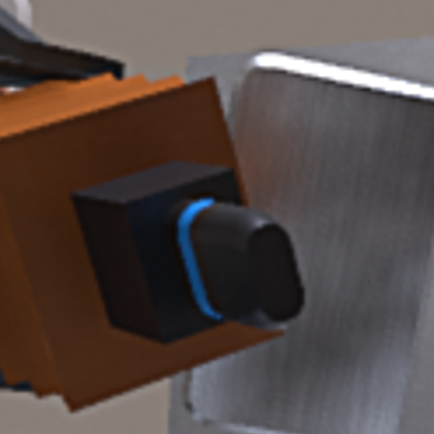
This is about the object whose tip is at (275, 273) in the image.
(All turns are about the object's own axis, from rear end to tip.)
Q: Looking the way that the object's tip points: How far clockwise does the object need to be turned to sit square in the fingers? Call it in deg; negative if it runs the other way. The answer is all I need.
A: -25
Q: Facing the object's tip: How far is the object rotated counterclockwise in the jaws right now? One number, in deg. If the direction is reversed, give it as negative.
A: +25
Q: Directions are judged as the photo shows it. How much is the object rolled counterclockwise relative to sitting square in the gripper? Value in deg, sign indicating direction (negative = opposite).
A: +25
